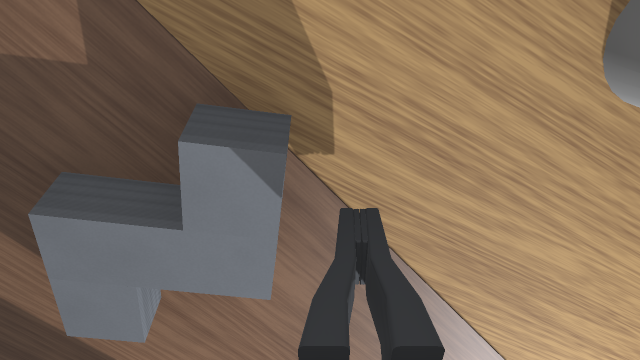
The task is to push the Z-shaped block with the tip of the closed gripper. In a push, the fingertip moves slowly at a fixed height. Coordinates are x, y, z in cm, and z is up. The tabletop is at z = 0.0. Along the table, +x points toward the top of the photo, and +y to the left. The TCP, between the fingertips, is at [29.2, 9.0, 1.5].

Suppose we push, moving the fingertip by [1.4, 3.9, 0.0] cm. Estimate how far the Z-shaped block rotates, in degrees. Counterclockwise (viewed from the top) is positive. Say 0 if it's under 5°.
14

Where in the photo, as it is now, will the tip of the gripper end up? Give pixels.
[239, 197]

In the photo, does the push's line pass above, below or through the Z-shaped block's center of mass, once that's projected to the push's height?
Above it

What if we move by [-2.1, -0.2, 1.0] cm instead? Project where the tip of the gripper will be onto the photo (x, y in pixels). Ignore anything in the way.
[361, 295]

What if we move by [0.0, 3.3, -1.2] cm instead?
[264, 208]

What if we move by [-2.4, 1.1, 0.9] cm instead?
[325, 299]

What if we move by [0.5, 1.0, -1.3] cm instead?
[327, 195]
